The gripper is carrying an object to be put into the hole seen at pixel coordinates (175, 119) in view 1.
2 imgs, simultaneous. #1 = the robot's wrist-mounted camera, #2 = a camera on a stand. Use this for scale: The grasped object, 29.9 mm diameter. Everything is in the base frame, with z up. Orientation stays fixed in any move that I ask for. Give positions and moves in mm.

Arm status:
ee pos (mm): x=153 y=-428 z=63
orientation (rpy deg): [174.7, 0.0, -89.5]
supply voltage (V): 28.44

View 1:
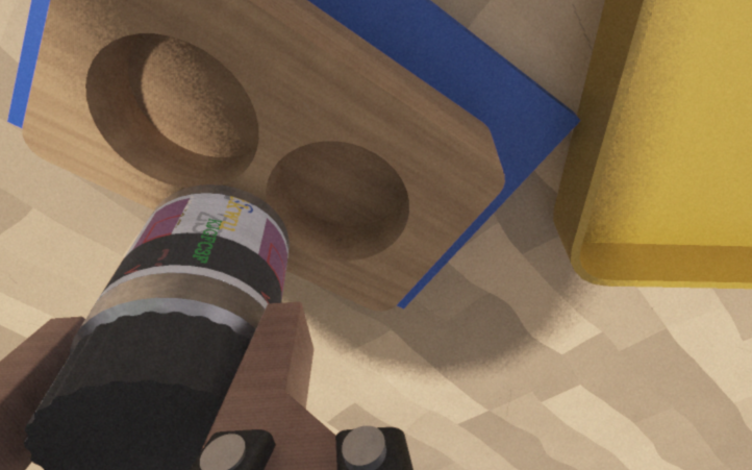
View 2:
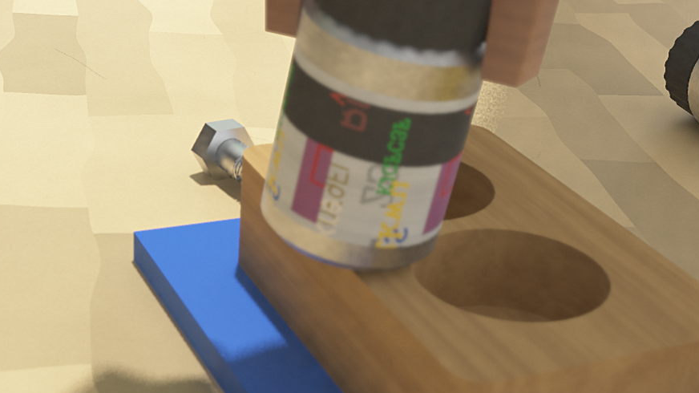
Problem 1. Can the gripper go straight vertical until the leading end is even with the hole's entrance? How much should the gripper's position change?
x=0 y=0 z=-2
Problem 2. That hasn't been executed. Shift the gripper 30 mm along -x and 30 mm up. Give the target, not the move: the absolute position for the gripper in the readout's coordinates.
x=123 y=-428 z=93
